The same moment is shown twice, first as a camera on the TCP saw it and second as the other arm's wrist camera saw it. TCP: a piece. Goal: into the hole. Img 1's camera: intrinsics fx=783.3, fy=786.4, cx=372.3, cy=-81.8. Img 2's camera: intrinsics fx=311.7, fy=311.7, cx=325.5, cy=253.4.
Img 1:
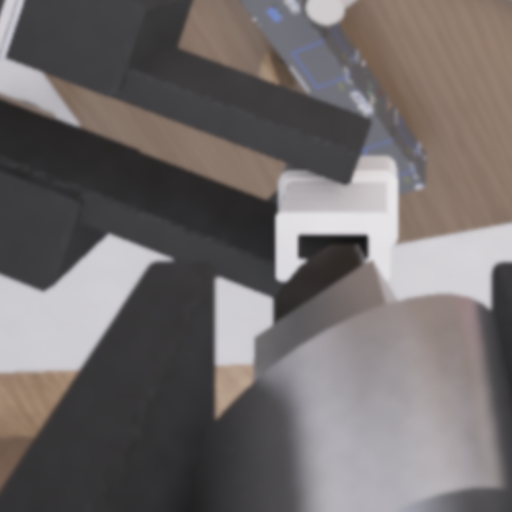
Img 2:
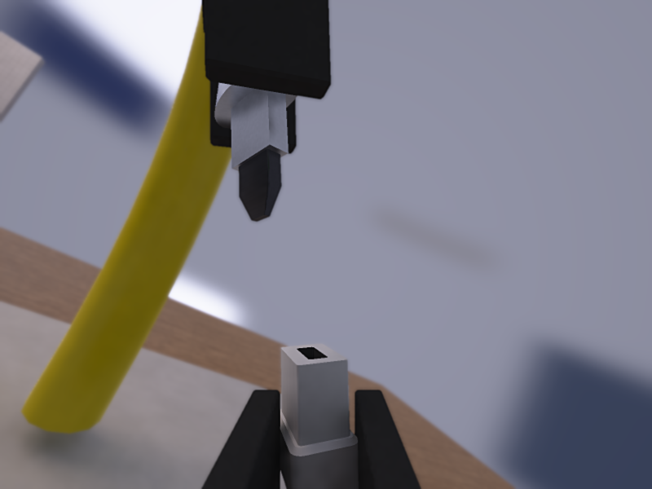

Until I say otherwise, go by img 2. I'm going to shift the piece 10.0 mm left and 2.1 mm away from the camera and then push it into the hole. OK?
No. That move goes the wrong way. Swing the piece's back end 8° towards the camera, pivoting on its tip. Roll it 31° clockwise, as seen from its back end. Shift the piece 10.0 mm right and 2.1 mm away from the camera. Then push it straight in.
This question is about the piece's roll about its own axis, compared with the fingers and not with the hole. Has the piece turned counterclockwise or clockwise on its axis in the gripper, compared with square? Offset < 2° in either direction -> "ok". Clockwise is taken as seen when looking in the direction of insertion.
Counterclockwise
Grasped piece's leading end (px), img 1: [318, 260]
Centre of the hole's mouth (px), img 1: [333, 246]
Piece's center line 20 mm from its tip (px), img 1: [333, 359]
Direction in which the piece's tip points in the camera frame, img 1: [-0.13, 0.00, 0.99]
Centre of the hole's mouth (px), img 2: [311, 352]
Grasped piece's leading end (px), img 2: [260, 218]
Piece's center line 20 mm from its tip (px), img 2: [258, 132]
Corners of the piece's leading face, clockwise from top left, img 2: [250, 220], [264, 214], [270, 216], [256, 222]
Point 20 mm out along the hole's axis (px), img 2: [309, 257]
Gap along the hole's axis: 28.2 mm
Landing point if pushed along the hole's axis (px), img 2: [262, 358]
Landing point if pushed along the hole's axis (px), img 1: [332, 177]
